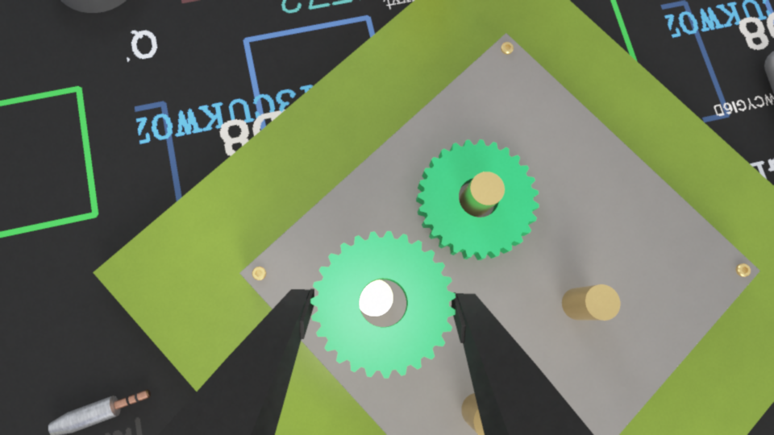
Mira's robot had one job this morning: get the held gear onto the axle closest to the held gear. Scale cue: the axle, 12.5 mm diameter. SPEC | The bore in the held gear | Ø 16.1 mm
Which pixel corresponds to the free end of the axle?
(374, 297)
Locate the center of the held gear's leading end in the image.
(383, 303)
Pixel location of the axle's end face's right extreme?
(392, 297)
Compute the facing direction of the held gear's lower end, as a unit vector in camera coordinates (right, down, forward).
[-0.03, 0.19, 0.98]
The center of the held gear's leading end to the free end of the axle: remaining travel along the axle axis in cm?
Unclear when looking along the axis: probably 0 to 0.5 cm. A look from the side would help.
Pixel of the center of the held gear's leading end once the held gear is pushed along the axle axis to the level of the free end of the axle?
(382, 303)
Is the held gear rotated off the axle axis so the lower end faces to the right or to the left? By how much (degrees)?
1° right
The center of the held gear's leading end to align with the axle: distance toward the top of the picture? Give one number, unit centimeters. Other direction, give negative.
+0.2
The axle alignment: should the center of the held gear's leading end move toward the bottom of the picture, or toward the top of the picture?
Up
